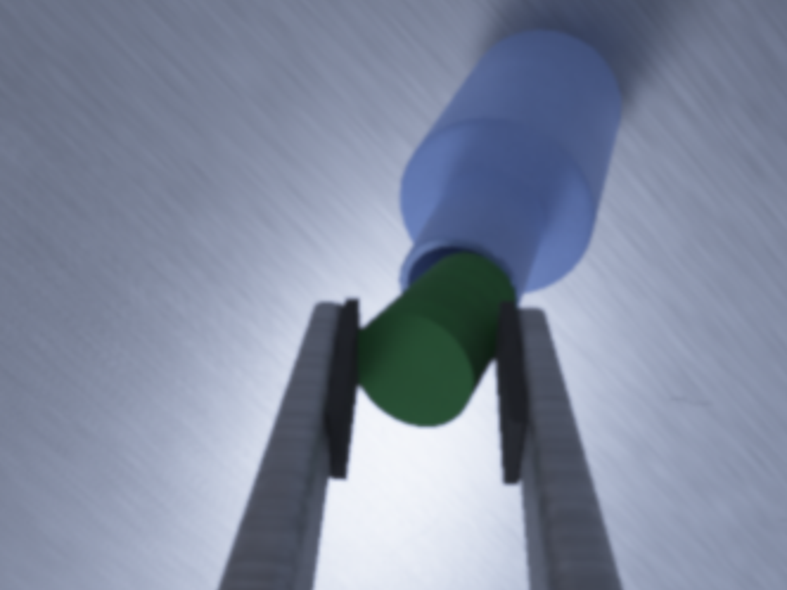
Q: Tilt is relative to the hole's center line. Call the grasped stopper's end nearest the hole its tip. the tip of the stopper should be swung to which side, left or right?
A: left
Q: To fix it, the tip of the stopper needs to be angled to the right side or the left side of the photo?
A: It needs to be angled to the left side.
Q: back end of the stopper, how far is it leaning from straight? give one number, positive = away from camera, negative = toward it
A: -5°
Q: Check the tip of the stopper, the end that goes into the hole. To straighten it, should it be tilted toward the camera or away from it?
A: Toward the camera
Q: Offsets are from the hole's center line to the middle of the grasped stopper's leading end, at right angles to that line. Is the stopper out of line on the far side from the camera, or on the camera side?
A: On the camera side, 3.1 mm.
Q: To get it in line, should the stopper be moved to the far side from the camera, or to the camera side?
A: To the far side from the camera, 3.1 mm.
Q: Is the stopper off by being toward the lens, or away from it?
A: Toward the lens, 3.1 mm.
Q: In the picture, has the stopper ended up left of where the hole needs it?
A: No
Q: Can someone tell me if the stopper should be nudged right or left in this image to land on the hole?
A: It should be nudged left.
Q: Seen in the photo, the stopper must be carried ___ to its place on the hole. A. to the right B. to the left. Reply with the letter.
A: B
